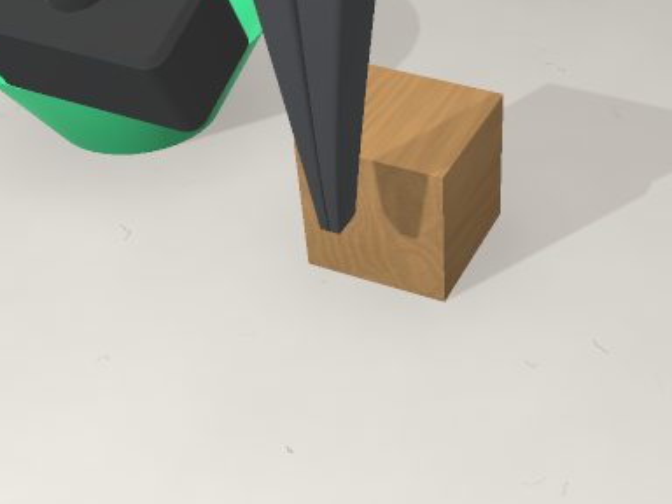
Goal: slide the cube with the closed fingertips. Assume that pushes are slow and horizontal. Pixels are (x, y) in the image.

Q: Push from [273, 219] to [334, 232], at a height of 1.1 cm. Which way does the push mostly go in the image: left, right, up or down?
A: right

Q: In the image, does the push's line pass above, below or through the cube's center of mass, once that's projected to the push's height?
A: Below it

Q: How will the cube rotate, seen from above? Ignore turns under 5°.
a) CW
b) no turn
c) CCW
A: c
